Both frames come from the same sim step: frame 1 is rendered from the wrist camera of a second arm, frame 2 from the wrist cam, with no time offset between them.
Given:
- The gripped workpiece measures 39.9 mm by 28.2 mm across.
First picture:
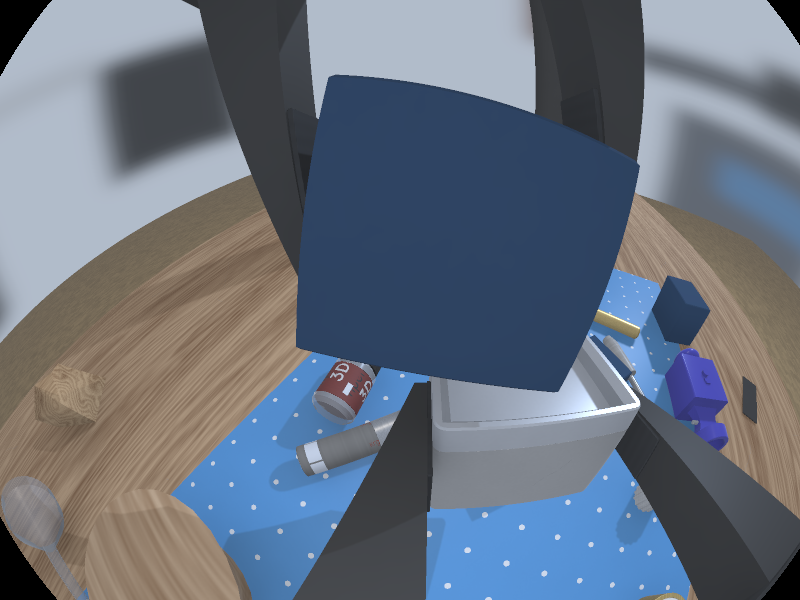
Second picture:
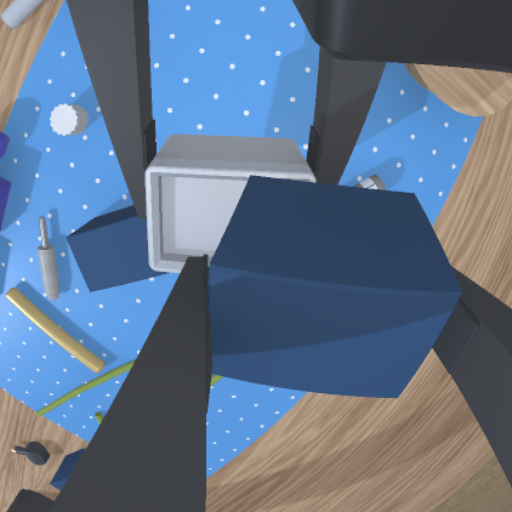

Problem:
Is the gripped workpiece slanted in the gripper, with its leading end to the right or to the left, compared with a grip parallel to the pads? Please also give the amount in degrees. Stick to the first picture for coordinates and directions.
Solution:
17.8° left
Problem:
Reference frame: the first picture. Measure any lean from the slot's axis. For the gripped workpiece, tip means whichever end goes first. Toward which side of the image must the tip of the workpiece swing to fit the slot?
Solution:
Right
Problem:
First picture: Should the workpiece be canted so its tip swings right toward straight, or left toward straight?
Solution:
Right
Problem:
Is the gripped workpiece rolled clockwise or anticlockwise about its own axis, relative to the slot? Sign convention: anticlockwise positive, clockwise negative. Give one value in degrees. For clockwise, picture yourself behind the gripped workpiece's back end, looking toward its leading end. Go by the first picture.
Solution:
0.0
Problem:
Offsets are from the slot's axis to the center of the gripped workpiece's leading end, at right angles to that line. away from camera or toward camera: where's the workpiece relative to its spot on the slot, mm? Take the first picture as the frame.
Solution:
toward camera, 13.6 mm
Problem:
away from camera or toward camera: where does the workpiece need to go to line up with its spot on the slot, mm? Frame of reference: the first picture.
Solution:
away from camera, 13.6 mm
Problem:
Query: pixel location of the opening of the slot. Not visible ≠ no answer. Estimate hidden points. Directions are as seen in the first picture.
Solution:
(531, 367)
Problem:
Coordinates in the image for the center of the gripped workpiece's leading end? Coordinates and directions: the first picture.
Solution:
(432, 331)
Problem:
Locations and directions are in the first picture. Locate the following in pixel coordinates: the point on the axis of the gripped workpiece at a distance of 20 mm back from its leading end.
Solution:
(459, 222)
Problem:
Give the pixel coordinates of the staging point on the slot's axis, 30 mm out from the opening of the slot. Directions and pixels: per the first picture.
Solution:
(555, 241)
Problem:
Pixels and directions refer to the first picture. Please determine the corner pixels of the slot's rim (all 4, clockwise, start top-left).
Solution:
(443, 336), (577, 334), (627, 398), (451, 415)
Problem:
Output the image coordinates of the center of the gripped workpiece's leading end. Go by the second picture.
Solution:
(324, 235)
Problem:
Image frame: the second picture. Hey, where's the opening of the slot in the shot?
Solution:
(227, 228)
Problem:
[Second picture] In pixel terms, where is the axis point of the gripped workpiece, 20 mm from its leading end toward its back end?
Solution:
(324, 287)
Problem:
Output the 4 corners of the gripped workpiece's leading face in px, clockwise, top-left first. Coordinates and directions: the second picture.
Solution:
(252, 176), (411, 194), (382, 284), (244, 267)
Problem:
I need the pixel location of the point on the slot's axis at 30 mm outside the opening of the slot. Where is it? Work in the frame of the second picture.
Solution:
(222, 296)
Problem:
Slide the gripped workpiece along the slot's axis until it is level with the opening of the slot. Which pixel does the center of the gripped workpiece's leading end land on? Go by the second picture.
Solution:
(313, 209)
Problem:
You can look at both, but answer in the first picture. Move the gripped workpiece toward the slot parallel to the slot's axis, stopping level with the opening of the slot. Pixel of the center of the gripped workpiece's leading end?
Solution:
(430, 389)
